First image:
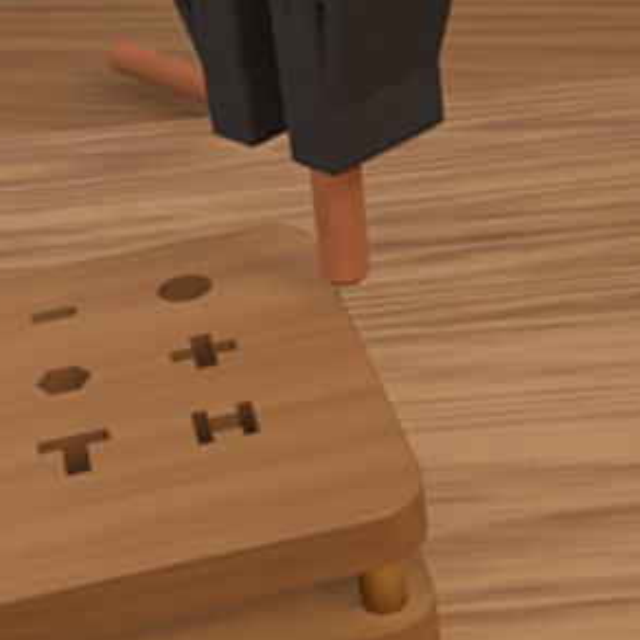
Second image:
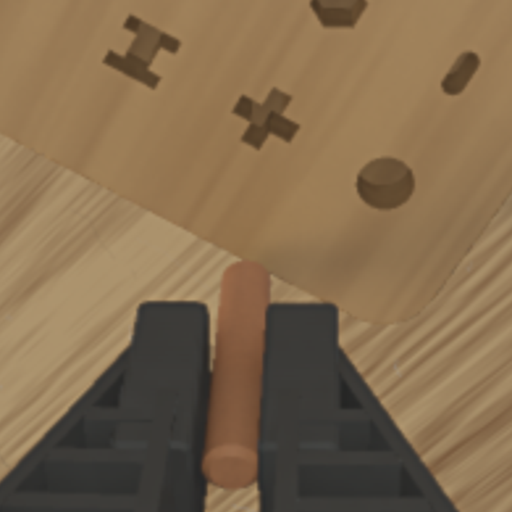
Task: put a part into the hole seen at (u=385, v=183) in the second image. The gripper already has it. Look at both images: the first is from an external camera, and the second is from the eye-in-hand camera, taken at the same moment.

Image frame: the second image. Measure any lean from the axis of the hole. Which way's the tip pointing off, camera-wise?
Toward the camera.
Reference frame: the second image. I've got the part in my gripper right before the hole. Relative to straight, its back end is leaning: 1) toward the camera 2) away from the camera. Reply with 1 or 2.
2
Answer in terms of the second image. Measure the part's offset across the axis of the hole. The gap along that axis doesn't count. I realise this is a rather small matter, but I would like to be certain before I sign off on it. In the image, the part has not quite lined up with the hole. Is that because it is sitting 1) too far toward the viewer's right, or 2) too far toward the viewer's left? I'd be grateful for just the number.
2
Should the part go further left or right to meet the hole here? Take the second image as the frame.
right
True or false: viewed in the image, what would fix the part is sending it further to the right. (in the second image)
True
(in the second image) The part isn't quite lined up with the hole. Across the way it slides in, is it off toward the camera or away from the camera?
away
